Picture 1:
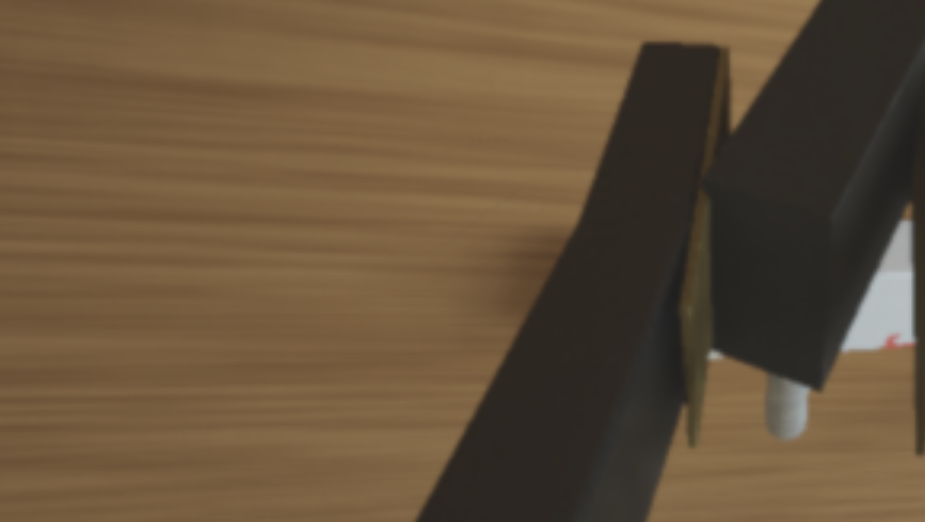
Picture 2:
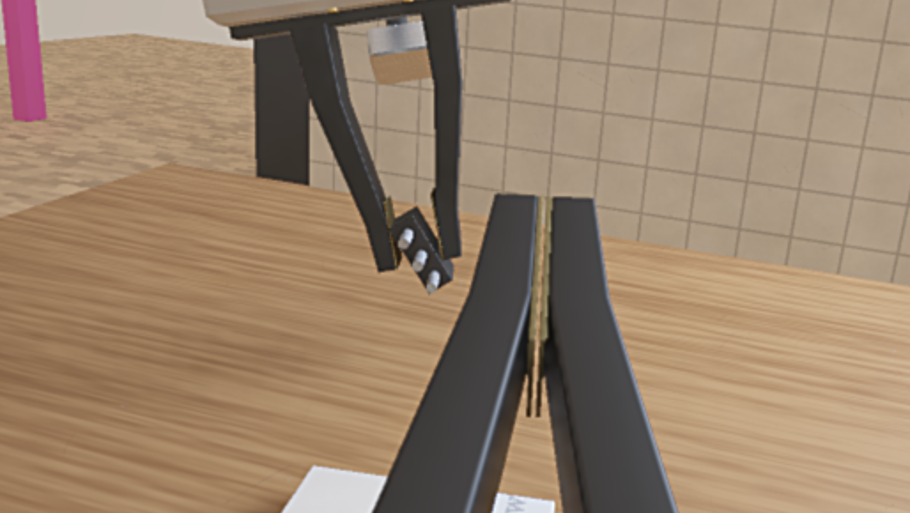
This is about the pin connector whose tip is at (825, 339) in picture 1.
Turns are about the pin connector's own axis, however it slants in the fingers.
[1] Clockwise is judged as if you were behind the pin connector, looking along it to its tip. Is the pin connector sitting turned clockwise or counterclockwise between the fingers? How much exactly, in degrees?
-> Clockwise, 20.6°
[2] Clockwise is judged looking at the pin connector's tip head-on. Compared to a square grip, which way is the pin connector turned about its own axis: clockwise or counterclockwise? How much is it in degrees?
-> Counterclockwise, 20.6°
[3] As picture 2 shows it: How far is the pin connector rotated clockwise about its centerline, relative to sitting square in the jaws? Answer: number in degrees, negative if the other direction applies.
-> -20.6
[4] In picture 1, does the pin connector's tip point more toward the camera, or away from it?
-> Away
